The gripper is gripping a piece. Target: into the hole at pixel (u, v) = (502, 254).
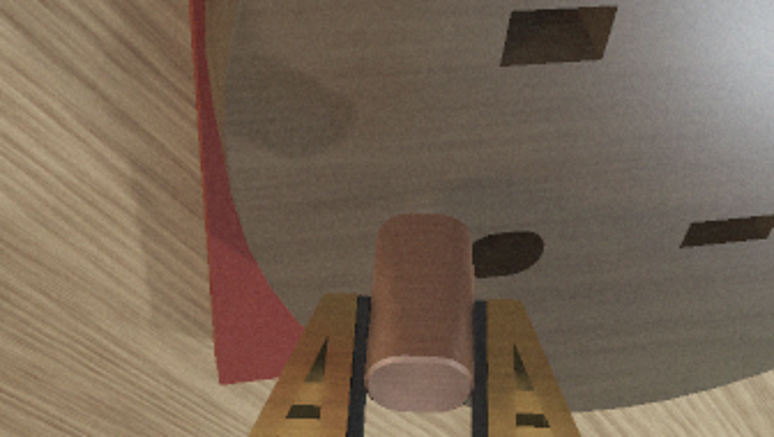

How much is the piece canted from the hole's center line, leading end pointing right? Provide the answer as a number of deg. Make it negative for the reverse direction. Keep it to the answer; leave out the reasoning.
12
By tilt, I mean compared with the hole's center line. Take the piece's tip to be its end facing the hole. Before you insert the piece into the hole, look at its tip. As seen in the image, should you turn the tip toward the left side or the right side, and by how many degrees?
The left side, 12 degrees
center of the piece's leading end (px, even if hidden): [424, 239]
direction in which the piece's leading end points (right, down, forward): [0.03, -0.73, 0.68]
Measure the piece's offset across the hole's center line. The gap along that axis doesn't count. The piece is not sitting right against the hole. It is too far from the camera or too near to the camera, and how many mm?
Too near to the camera, by 25.0 mm.
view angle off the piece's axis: 37°
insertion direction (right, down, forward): [-0.23, -0.81, 0.53]
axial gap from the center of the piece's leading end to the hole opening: 13.0 mm
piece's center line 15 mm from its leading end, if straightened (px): [451, 322]
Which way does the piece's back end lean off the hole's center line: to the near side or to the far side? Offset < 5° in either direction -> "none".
near side
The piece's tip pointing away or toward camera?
away
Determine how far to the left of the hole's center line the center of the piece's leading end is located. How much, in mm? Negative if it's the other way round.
10.3
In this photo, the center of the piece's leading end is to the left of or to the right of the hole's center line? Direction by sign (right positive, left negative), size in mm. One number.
-10.3
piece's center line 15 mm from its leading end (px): [421, 311]
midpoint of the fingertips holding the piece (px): [421, 311]
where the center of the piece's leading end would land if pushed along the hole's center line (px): [403, 175]
